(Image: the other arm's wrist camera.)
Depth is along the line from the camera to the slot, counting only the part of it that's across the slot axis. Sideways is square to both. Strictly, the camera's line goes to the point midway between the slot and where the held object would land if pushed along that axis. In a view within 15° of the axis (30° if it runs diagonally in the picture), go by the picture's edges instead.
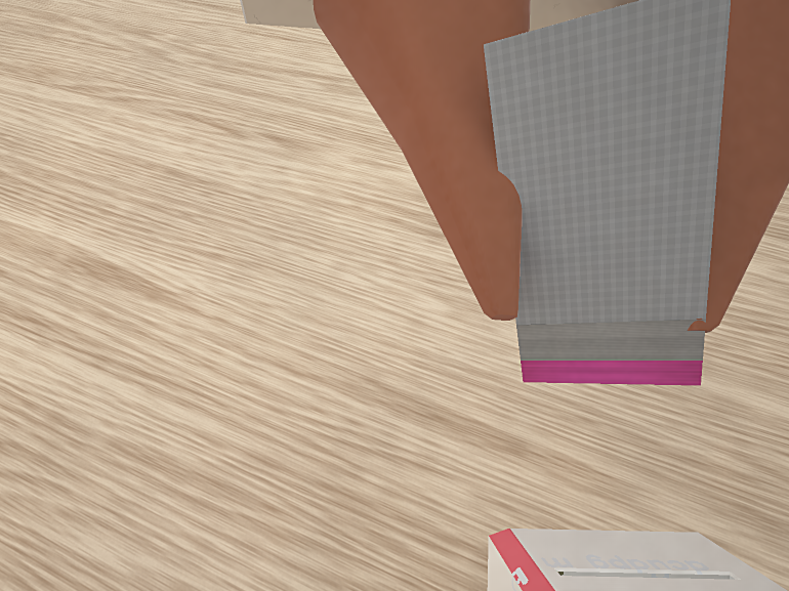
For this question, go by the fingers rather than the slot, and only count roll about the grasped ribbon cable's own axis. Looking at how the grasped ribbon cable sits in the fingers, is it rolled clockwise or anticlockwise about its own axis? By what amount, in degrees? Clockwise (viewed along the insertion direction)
19 degrees clockwise

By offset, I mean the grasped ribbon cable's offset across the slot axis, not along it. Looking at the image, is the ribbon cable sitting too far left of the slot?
Yes

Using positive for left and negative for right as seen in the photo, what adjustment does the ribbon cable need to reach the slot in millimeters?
-5.1 mm

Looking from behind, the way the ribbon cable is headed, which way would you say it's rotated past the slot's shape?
Clockwise.

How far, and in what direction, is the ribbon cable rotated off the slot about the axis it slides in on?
24 degrees clockwise

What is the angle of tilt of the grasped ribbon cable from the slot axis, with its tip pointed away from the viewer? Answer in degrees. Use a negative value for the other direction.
30

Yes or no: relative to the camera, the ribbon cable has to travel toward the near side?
Yes

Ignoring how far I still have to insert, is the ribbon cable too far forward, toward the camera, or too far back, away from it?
It's too far back.

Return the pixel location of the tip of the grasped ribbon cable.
(605,382)

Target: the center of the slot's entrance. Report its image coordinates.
(646,573)

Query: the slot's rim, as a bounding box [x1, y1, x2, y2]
[557, 569, 737, 578]

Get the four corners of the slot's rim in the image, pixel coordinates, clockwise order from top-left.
(557,569), (729,572), (737,578), (561,574)

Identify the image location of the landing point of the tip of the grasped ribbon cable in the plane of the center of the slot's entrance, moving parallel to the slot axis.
(602,550)

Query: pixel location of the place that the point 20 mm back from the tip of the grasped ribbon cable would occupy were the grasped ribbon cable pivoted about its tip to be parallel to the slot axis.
(608,239)

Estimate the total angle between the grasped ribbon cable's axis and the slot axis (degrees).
30
